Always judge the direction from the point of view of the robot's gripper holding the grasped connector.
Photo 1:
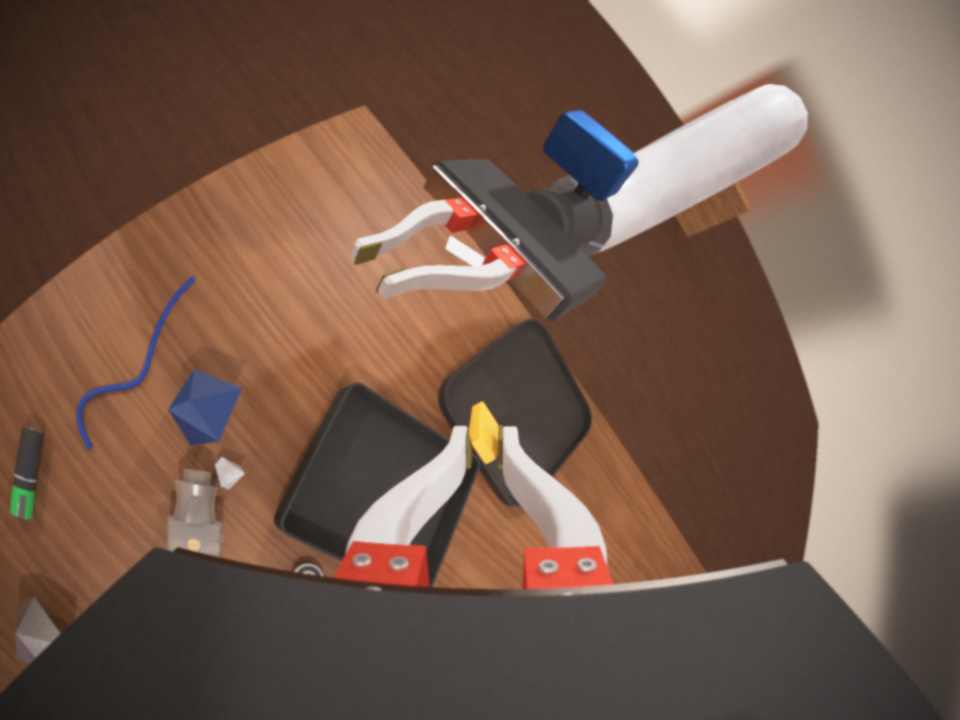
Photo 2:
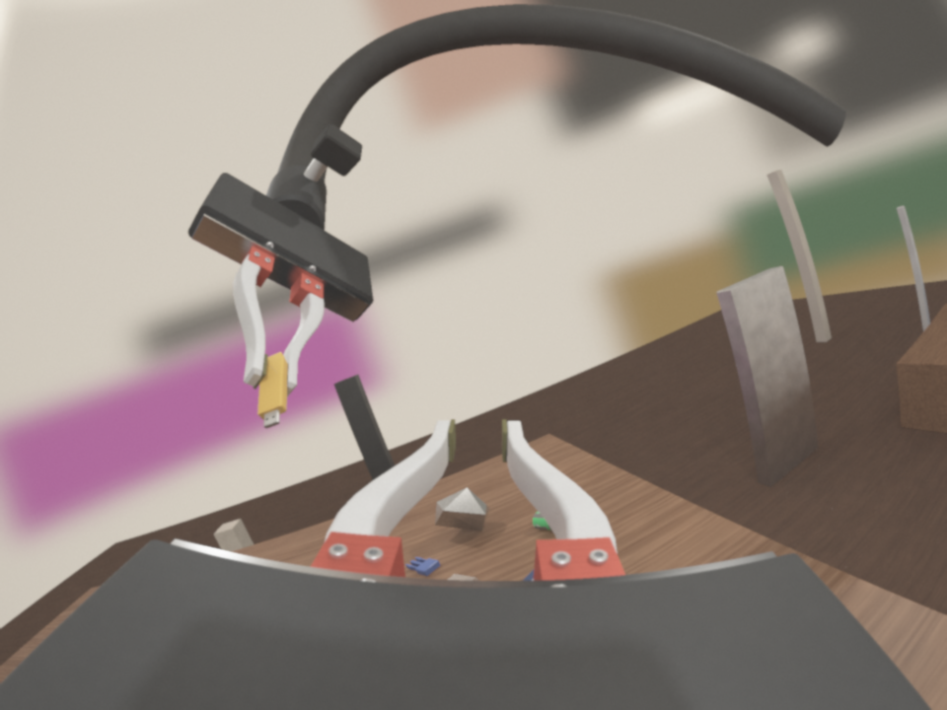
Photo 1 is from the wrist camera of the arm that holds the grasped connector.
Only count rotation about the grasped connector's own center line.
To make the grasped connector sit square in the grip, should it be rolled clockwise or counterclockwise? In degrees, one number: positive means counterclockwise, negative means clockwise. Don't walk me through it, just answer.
-31.3
